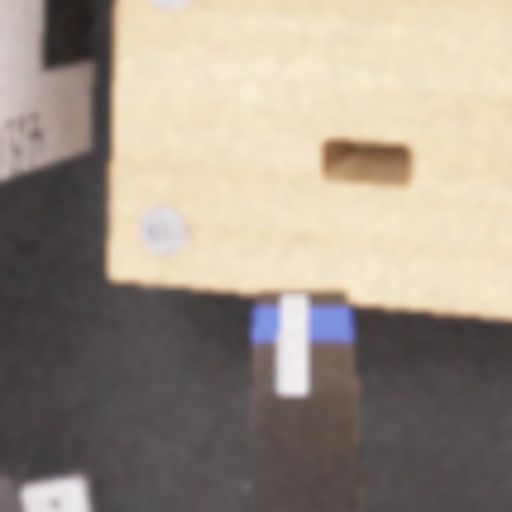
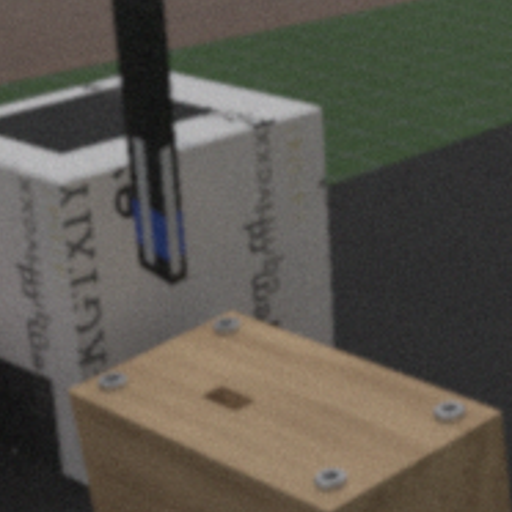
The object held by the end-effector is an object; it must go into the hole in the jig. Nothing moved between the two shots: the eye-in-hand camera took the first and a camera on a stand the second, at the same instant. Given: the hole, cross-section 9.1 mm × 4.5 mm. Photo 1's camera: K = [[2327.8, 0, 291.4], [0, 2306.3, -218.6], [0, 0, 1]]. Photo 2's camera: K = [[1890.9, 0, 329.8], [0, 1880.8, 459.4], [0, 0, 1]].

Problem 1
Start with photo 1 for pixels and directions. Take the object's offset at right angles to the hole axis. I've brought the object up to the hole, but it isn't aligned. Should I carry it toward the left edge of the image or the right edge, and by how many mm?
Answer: The right edge, 0.8 mm

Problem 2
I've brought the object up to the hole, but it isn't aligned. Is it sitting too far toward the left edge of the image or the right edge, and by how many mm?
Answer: The left edge, 0.8 mm
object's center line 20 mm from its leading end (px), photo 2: [152, 160]
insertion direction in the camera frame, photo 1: [0.22, -0.06, 0.97]
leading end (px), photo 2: [163, 273]

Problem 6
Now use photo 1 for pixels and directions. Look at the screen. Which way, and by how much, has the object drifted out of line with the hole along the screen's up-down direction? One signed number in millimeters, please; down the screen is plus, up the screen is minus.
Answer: +7.3 mm
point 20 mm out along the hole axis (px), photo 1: [323, 211]
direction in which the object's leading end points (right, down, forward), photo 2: [0.02, 0.75, 0.66]
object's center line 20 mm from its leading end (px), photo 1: [303, 394]
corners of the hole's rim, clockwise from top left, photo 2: [199, 396], [221, 385], [257, 400], [235, 411]

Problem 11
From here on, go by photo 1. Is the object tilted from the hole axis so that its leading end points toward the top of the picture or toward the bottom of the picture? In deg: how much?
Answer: 4° up

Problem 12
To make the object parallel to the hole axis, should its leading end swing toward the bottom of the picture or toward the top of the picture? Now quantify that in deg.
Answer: 4° down
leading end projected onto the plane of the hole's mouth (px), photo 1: [358, 236]
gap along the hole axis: 24.8 mm
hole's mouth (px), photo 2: [228, 398]
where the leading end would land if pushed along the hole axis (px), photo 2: [190, 415]
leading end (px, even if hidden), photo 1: [302, 306]
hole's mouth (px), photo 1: [366, 162]

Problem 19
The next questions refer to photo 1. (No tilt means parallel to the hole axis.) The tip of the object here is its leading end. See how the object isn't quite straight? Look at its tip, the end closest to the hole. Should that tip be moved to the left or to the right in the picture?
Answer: Right

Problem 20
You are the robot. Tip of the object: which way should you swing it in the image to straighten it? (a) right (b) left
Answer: a
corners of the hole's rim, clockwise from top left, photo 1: [321, 136], [414, 143], [412, 189], [319, 181]
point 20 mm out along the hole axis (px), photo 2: [208, 285]

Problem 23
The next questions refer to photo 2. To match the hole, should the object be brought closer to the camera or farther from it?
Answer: Farther
